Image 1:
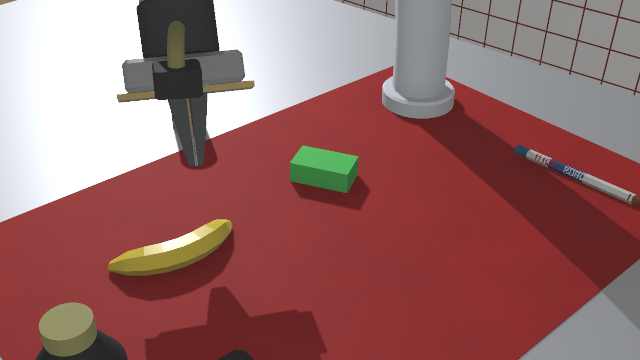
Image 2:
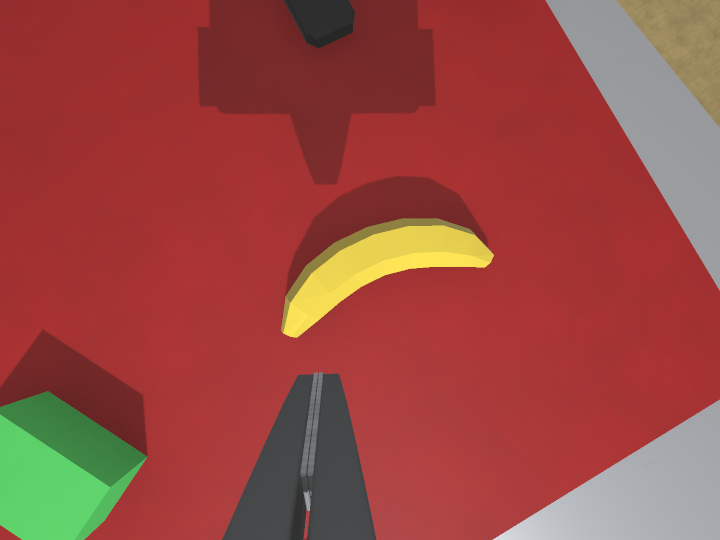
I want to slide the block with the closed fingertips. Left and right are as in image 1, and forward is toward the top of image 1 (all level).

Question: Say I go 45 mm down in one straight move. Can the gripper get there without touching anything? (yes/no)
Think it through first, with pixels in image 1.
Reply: Path of the gripper's tip: (196, 165) to (200, 205)
Height above the table: 69 mm to 24 mm
Nothing is in the way.
Answer: yes
